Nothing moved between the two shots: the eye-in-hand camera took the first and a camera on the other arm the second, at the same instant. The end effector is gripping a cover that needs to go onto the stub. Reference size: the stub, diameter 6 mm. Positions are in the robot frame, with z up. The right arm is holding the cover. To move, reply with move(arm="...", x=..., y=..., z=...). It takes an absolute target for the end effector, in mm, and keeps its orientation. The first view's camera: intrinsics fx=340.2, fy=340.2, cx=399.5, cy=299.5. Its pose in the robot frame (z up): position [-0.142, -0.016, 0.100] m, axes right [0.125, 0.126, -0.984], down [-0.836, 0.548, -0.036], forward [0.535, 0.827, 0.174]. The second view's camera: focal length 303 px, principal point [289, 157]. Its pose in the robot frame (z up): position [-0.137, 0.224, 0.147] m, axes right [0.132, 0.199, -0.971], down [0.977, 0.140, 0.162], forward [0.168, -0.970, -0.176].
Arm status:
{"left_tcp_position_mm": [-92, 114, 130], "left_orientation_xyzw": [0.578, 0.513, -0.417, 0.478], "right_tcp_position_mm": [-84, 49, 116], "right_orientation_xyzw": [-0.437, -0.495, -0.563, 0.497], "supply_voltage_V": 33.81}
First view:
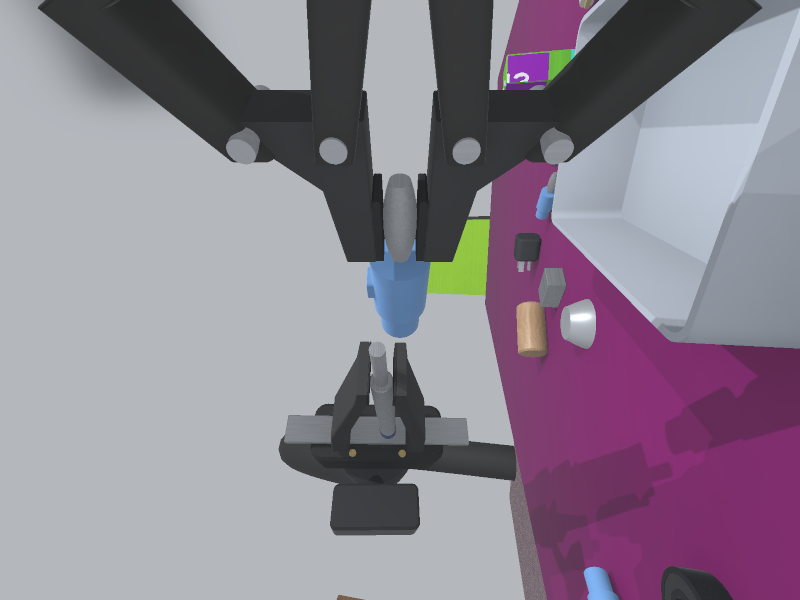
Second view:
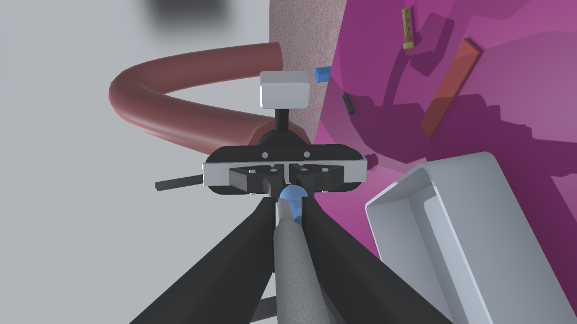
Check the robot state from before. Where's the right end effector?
[-84, 49, 116]
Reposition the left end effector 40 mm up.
move(arm="left", x=-92, y=114, z=170)
